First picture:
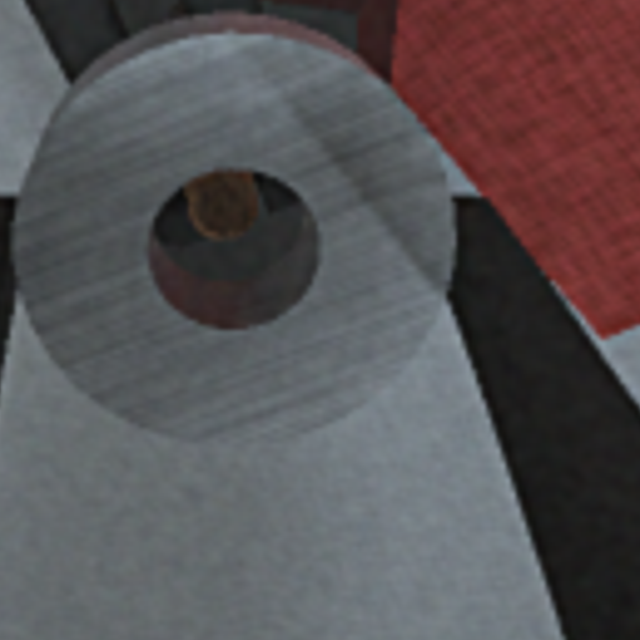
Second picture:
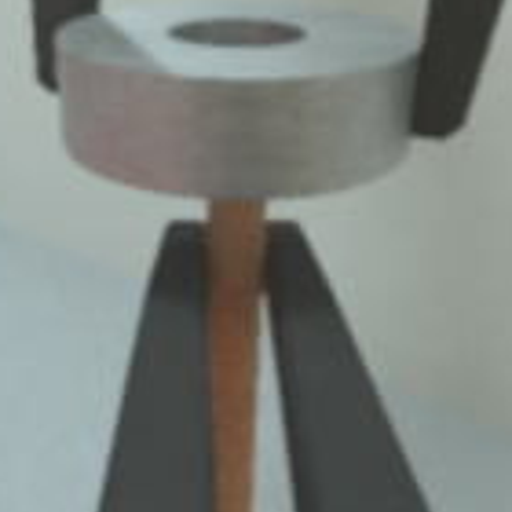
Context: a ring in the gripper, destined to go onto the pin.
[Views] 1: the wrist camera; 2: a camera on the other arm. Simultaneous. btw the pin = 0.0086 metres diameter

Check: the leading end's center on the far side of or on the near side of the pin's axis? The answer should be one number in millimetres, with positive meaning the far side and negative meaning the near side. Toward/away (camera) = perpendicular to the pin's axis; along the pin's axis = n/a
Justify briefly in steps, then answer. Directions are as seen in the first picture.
The first picture: leading end at (226, 209), pin at (223, 209)
The second picture: leading end at (233, 135), pin at (237, 165)
Let g be the gap along the axis, d the offset away from the first picture's camera, and s the offset to the right in the first picture
s ≈ 0.3 mm
In the first picture it looks 0.0 mm out along the axis: 0.32 g + 0.95 d = 0.0
In the second picture it looks 4.1 mm out along the axis: 0.94 g + 0.35 d + 0.05 s = 4.1
Solving: g = 5.0 mm, d = -1.7 mm
So: -1.7

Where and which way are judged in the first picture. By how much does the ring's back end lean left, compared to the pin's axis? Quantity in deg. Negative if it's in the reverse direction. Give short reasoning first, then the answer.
Leading end at (226, 209)
10 mm back along its center line: (231, 238)
If it were straight, that would be at (231, 238)
The difference has a component of 0.1 px left
At about 9.36 px/mm, that's 0.1 / 9.36 = 0.0 mm
Its back end leans asin(0.0 / 10) = 0° that way
So: 0
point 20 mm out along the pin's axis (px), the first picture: (234, 270)
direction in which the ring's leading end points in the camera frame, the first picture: [0.00, -0.29, 0.96]
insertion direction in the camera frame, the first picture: [0.00, -0.29, 0.96]
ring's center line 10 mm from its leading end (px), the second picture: (235, 61)
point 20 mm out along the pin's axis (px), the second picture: (241, 19)
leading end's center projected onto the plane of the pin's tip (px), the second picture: (233, 169)
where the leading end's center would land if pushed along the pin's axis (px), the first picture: (224, 196)
